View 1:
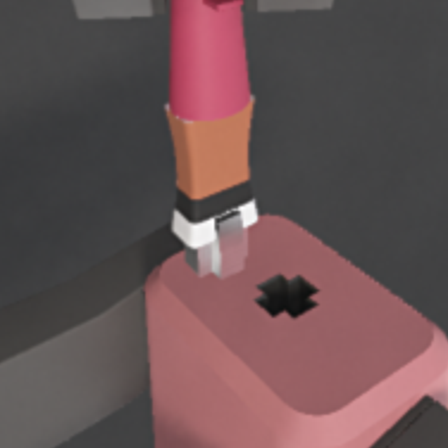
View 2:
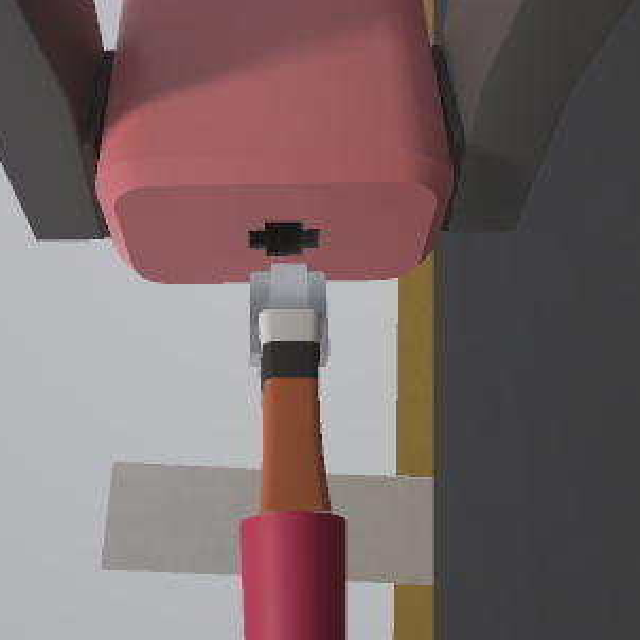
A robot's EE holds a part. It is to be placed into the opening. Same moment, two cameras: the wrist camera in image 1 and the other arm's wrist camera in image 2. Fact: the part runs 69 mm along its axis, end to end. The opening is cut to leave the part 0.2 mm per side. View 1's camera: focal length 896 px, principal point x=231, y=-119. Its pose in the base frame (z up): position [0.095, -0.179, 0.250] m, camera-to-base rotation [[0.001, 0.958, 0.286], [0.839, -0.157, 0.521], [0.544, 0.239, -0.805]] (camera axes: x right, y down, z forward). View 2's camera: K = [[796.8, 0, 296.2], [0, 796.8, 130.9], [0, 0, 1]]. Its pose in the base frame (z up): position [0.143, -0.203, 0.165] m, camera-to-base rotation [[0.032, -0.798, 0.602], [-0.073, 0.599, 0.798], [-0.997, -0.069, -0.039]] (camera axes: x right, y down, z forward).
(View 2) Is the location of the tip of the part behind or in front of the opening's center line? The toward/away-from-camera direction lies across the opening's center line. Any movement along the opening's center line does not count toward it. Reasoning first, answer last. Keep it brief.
View 2: leading end at x=286, y=280, opening at x=284, y=239
View 1: leading end at x=216, y=260, opening at x=286, y=295
Let g be the gap along the axis, d the offset away from view 2's camera, and s the offset to the right in view 2
s ≈ 0.2 mm
In view 2 it looks 4.4 mm out along the axis: 0.87 g + 0.49 d = 4.4
In view 1 it looks -9.6 mm across the axis (right is positive): 0.77 d - 0.64 s = -9.6
Solving: g = 12.0 mm, d = -12.3 mm
Final answer: In front
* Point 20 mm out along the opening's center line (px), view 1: x=283, y=177
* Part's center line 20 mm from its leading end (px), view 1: x=211, y=131
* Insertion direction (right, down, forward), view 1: [0.03, 0.97, 0.24]
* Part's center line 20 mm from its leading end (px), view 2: x=291, y=474
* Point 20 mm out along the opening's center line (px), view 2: x=287, y=392
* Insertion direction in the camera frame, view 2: [-0.03, -0.80, 0.60]
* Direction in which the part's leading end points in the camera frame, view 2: [-0.03, -0.80, 0.60]
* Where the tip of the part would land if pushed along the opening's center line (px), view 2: x=284, y=188
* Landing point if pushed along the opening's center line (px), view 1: x=220, y=332
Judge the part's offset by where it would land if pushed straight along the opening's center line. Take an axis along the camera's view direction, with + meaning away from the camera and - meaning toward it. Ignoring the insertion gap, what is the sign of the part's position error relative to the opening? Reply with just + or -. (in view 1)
-
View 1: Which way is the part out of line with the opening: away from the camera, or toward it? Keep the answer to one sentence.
It is out of line toward the camera.
